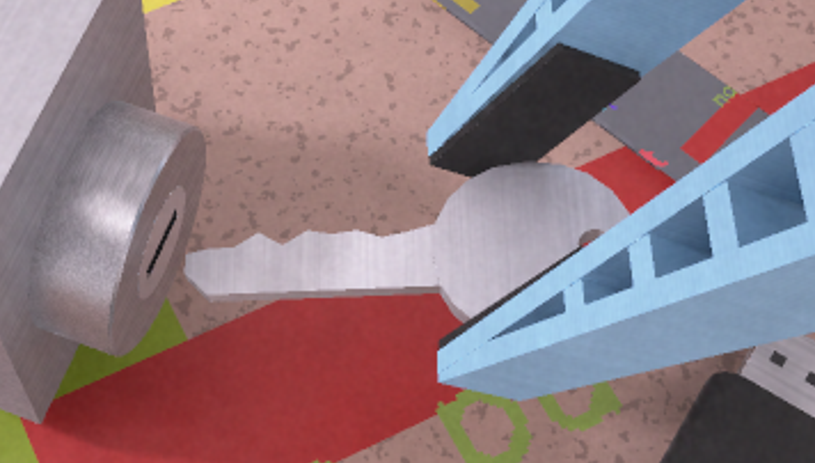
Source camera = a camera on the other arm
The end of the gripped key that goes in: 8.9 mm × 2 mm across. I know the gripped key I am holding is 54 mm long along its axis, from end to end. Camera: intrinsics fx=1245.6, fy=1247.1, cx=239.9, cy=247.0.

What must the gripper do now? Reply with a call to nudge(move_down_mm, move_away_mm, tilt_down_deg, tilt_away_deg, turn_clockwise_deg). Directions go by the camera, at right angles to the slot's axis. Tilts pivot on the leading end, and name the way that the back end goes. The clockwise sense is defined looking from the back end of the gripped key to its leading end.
nudge(-1.8, -1.3, 21, 0, -1)
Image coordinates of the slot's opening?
(161, 243)
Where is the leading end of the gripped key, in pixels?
(186, 267)
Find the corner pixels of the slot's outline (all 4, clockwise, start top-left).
(175, 207), (176, 216), (147, 278), (146, 270)
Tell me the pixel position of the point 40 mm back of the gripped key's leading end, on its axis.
(512, 253)
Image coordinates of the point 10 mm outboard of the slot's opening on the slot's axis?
(236, 269)
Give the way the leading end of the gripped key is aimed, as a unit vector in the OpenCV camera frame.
[-0.99, 0.04, 0.15]
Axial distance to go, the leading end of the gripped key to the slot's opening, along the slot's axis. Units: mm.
3.7 mm
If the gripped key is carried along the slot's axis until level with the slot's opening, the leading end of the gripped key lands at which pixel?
(159, 257)
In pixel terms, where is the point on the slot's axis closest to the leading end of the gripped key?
(189, 252)
